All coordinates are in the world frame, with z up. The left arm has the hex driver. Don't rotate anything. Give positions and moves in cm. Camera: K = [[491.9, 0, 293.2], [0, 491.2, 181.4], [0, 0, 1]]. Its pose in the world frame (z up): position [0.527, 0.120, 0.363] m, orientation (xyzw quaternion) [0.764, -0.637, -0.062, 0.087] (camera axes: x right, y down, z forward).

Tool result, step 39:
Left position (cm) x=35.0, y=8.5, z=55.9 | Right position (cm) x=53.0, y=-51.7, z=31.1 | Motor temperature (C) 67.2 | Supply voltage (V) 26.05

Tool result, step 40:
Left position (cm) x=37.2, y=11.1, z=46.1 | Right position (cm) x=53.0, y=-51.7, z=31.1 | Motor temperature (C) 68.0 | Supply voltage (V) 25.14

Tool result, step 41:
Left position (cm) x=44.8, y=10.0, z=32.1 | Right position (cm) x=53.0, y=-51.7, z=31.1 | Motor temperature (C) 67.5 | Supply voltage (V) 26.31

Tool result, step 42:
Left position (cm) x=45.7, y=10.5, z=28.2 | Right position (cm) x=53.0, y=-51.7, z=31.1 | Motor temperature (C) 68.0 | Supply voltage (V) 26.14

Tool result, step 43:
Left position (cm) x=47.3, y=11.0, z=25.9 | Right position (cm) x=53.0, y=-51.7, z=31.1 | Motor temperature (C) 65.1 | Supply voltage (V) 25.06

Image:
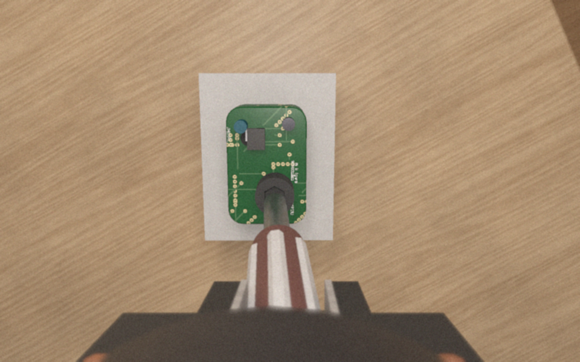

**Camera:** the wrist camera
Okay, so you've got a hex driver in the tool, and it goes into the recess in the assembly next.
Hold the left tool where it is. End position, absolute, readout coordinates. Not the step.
x=47.3, y=11.0, z=25.9
